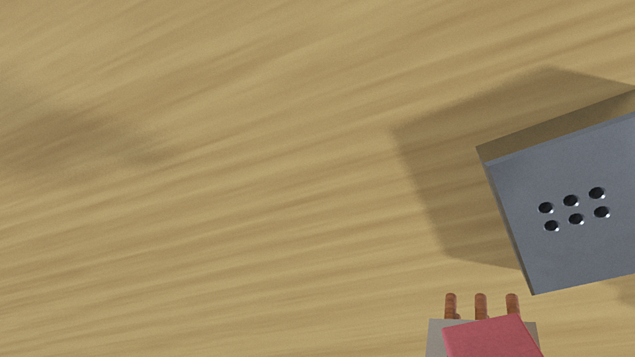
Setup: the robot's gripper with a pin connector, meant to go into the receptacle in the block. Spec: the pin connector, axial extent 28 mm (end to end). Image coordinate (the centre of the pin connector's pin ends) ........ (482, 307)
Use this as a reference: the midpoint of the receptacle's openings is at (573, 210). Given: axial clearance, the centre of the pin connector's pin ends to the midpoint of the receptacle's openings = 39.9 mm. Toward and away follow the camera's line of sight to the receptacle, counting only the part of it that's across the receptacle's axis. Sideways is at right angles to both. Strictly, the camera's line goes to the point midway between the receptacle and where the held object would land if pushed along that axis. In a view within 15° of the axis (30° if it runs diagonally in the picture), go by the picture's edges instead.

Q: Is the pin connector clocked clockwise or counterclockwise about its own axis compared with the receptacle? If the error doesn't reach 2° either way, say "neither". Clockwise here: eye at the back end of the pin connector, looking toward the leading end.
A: Clockwise
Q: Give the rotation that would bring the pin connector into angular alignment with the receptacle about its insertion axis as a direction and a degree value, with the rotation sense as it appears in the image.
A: anticlockwise 10 deg
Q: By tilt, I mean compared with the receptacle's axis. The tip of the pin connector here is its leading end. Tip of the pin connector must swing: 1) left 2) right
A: 1
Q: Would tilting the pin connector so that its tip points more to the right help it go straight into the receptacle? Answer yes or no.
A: no
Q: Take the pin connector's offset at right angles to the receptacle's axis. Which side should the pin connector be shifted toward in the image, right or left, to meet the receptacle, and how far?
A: Right, 37 mm
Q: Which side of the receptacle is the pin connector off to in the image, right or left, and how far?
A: Left, 37 mm
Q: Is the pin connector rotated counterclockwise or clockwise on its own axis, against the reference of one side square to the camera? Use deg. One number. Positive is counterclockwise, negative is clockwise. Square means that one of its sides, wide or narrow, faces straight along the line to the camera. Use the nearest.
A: 5
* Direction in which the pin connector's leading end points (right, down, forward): [0.32, -0.48, 0.82]
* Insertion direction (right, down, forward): [0.18, -0.44, 0.88]
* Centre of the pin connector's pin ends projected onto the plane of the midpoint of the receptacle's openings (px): (461, 230)
